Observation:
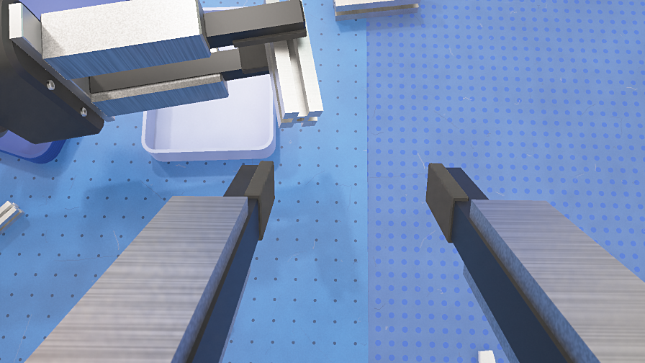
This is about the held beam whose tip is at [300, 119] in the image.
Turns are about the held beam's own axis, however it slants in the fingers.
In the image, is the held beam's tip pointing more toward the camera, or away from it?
Toward
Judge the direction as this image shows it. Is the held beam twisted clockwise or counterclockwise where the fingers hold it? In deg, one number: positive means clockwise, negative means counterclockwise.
14
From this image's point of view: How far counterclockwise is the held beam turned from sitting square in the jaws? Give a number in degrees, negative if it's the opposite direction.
-14
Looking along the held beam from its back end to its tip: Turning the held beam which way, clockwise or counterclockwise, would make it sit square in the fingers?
Clockwise
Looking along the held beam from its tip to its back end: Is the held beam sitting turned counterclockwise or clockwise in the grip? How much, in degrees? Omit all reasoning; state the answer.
Clockwise, 14°
